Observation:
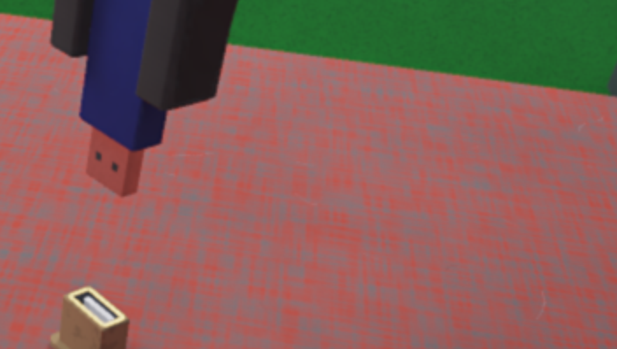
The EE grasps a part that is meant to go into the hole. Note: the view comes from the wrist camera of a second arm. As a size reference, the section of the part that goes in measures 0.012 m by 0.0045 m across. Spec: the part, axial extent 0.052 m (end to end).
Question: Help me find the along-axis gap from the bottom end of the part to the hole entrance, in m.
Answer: 0.0326 m
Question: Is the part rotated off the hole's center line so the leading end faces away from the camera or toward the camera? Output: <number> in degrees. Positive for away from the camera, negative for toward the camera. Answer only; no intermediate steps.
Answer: -1.7
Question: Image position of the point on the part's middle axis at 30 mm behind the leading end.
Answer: (133, 46)
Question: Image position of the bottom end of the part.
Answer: (110, 183)
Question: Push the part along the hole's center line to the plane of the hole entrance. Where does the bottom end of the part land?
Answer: (96, 306)
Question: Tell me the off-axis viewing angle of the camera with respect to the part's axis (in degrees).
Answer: 62.1 deg
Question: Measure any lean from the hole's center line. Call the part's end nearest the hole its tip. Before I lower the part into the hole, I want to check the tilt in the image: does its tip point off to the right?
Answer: No
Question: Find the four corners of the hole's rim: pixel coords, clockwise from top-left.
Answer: (71, 296), (88, 290), (121, 317), (104, 324)
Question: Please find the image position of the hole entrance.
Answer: (96, 306)
